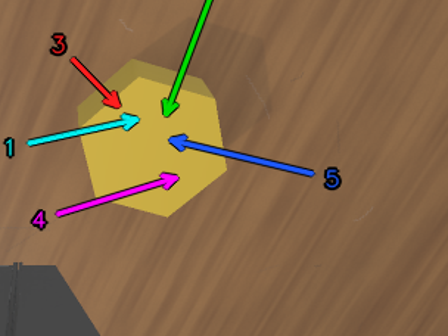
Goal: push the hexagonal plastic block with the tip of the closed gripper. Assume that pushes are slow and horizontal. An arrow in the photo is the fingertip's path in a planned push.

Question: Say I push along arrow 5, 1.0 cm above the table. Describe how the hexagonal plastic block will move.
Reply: It slides along with almost no turn.
